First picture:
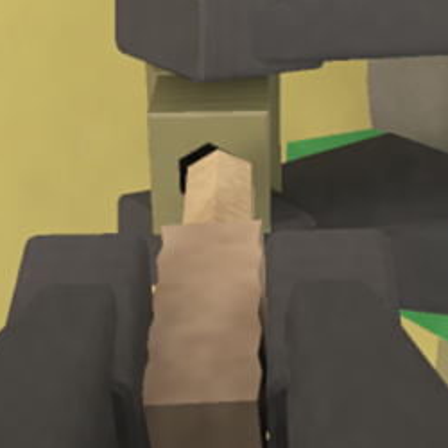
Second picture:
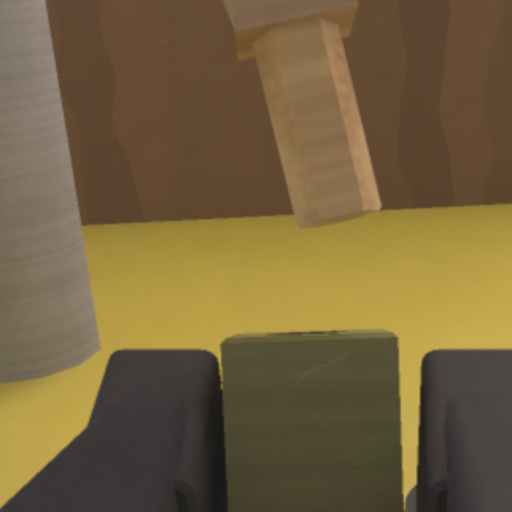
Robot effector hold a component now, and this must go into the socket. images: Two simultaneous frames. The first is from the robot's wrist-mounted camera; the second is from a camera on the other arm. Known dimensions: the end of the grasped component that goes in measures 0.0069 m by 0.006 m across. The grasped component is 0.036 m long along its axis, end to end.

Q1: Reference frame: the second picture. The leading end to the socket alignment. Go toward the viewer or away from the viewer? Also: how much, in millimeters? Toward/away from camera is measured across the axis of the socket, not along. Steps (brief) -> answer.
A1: The second picture: leading end at (340, 219), socket at (310, 332)
The first picture: leading end at (221, 179), socket at (209, 175)
Let g be the gap along the axis, d the offset away from the second picture's camera, and s the offset to the right in the second picture
s ≈ 2.8 mm
In the second picture it looks 8.9 mm out along the axis: 1.0 g + 0.03 d = 8.9
In the first picture it looks 1.2 mm across the axis (right is positive): -0.99 d - 0.13 s = 1.2
Solving: g = 8.9 mm, d = -1.6 mm
Final answer: 1.6 mm away

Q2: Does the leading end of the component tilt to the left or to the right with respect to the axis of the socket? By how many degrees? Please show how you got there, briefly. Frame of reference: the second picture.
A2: Leading end at (340, 219)
10 mm back along its center line: (309, 93)
If it were straight, that would be at (335, 89)
The difference has a component of 25.7 px to the left
At about 12.79 px/mm, that's 25.7 / 12.79 = 2.0 mm
Its tail end leans asin(2.0 / 10) = 12° that way, so its leading end points to the right
Final answer: 12 degrees right
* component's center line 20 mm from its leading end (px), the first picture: (214, 306)
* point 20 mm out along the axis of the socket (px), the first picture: (201, 251)
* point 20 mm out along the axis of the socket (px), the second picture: (299, 81)
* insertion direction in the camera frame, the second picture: [0.04, 0.99, 0.10]
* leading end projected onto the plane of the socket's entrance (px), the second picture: (344, 332)
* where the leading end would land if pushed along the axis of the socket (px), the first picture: (223, 150)
